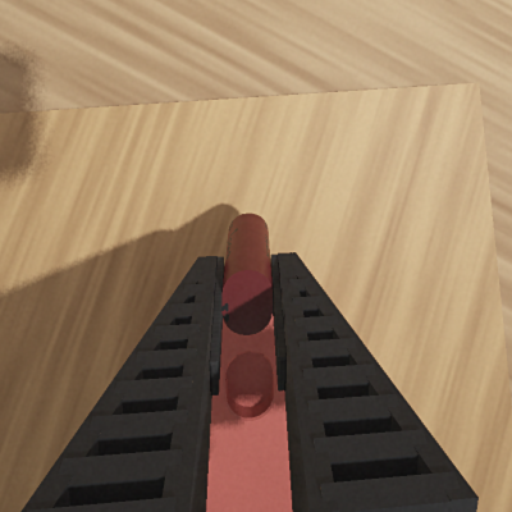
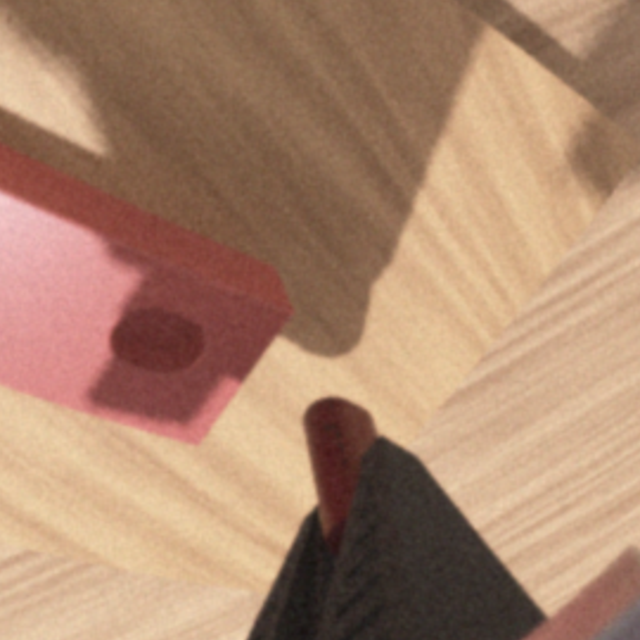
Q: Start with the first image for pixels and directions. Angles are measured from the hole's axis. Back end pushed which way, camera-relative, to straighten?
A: Toward the camera.

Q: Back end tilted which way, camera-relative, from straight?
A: Away from the camera.

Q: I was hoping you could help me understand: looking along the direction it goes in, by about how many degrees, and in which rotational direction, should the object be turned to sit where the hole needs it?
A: 3° counterclockwise

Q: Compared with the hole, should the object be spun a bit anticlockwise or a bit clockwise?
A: anticlockwise

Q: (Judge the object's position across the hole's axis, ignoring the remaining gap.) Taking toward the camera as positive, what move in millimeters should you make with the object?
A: -37.3 mm

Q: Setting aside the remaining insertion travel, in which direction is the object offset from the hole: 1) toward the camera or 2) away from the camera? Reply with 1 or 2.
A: 1
